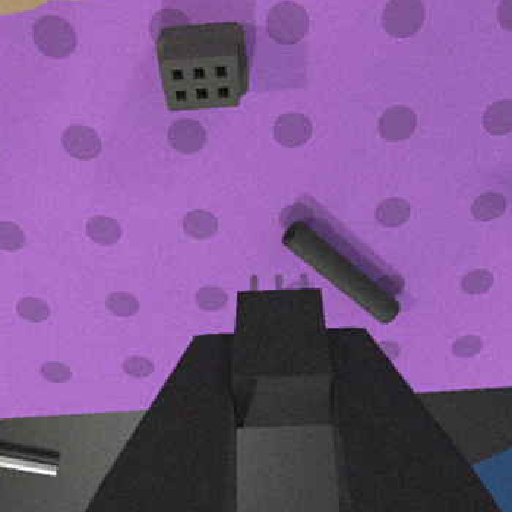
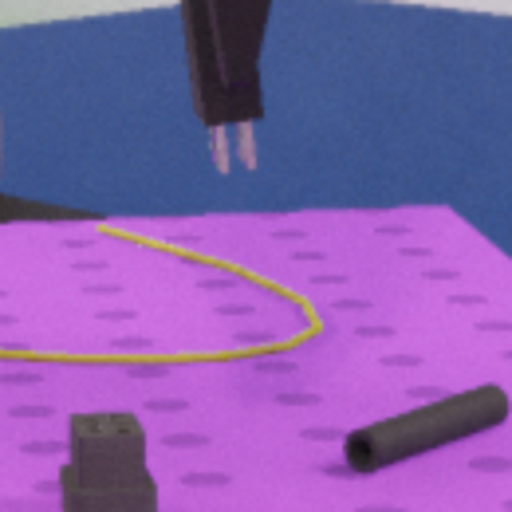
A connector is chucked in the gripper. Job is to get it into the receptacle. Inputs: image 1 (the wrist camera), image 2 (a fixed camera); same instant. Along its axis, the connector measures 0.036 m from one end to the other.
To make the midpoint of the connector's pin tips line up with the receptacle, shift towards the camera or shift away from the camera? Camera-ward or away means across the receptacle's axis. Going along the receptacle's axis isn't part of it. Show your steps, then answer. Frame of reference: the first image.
The first image: tip at (279, 287), receptacle at (200, 84)
The second image: tip at (234, 164), receptacle at (106, 423)
Let g be the gap along the axis, d the offset away from the first image's camera, and s the offset to the right in the first image
s ≈ 18.9 mm
In the first image it looks 37.5 mm out along the axis: 0.39 g + 0.91 d - 0.13 s = 37.5
In the second image it looks 48.0 mm out along the axis: 0.97 g + 0.26 s = 48.0
Solving: g = 44.4 mm, d = 24.9 mm
Answer: Towards

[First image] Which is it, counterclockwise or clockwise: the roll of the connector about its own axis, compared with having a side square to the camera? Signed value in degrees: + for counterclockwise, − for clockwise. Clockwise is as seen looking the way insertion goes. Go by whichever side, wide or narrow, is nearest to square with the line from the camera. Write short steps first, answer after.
Across its tip, its midline runs from (251, 288) to (307, 286)
Square to the camera, that would run from (251, 288) to (307, 287)
So it's rolled about 1° counterclockwise
Answer: 1

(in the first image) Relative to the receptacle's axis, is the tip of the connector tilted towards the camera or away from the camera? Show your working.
Tip at (279, 287)
30 mm back along its center line: (281, 380)
If it were straight, that would be at (284, 394)
The difference has a component of 13.9 px towards the camera
At about 4.01 px/mm, that's 13.9 / 4.01 = 3.5 mm
Its rear end leans asin(3.5 / 30) = 7° that way, so its tip points away from the camera
Answer: Away

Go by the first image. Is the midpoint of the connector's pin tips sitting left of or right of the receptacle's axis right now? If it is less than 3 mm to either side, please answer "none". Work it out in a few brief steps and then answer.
Tip at (279, 287), receptacle at (200, 84)
Gap along the axis ≈ 44.7 mm
Pushed straight in, it lands at (274, 180)
Its miss has a component of 76.6 px right
Scale that way ≈ 4.05 px/mm
Offset = 76.6 / 4.05 = 18.9 mm
Answer: Right
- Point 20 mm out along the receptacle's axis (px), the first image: (195, 121)
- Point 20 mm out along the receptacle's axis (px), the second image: (104, 319)
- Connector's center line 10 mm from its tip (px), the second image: (228, 111)
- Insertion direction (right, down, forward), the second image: [0.01, 0.93, 0.37]
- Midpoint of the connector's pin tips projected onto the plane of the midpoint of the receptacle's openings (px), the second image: (235, 396)
